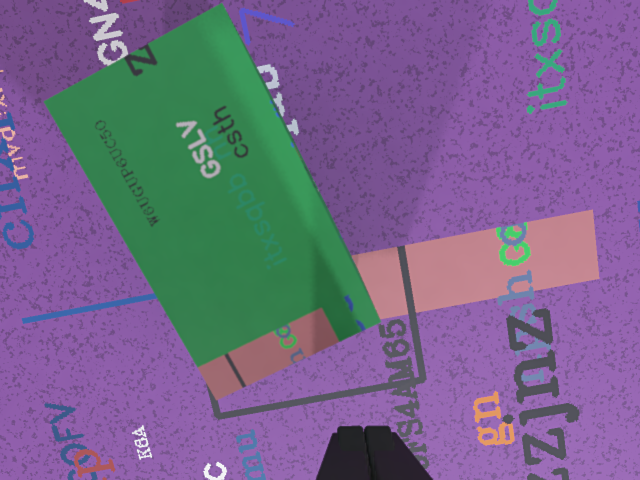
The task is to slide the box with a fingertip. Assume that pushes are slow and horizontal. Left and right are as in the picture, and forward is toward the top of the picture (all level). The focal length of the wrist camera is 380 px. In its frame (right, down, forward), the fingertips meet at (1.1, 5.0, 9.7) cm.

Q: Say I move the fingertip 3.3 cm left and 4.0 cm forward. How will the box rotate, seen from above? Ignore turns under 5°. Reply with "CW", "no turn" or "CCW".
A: CW
